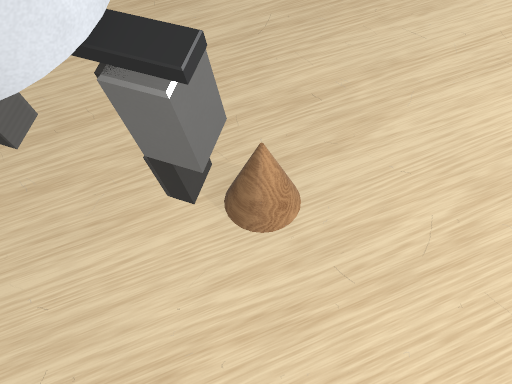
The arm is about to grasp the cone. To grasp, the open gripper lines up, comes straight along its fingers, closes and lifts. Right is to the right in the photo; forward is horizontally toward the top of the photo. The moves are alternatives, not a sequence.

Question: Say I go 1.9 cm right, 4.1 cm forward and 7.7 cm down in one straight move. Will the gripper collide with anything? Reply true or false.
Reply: false

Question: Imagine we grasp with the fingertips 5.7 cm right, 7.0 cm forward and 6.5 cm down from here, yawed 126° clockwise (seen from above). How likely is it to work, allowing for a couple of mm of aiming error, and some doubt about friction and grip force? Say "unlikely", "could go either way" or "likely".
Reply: unlikely

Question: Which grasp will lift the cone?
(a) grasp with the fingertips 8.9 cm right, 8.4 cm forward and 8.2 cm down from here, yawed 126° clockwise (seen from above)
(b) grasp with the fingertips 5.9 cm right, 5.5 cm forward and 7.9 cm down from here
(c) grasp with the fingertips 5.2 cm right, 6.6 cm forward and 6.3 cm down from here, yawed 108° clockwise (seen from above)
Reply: (b)

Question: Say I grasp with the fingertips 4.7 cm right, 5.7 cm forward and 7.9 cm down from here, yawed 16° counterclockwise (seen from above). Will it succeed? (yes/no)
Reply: yes

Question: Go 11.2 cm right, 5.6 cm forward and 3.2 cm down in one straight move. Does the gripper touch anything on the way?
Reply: No

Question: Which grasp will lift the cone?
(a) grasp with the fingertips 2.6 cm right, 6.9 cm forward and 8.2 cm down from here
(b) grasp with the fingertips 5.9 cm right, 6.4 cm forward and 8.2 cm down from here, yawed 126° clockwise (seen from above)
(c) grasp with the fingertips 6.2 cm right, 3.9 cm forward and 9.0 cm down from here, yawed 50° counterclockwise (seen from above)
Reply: (b)

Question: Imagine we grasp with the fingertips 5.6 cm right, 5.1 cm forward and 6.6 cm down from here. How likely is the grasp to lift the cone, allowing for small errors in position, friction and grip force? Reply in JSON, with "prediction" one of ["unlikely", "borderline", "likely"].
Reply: {"prediction": "unlikely"}

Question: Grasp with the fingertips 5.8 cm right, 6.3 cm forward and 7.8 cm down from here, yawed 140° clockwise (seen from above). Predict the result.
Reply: It's held firmly, and lifts cleanly.

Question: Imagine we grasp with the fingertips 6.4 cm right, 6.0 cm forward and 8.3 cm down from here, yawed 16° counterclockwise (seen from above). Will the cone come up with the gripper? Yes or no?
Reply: Yes
